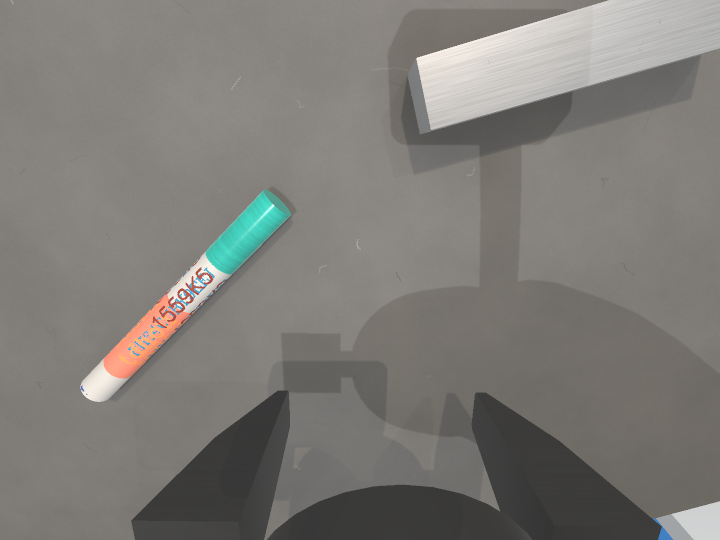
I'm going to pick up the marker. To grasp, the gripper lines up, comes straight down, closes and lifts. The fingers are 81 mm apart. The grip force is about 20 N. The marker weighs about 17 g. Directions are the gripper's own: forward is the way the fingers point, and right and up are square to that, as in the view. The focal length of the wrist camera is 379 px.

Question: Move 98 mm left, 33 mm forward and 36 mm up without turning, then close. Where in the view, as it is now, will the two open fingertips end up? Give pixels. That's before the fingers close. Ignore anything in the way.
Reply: (101, 300) and (264, 302)

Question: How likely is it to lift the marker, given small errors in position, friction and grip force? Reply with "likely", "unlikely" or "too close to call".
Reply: likely

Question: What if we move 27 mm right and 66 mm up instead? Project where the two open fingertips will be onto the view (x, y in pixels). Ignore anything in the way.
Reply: (352, 263) and (559, 265)
